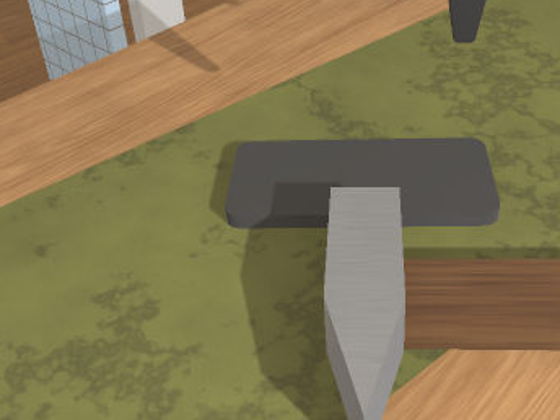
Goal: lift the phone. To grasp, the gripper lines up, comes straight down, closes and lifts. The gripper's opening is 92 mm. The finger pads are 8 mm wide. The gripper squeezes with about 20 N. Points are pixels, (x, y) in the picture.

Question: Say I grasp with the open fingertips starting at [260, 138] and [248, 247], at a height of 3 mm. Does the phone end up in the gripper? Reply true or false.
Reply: true
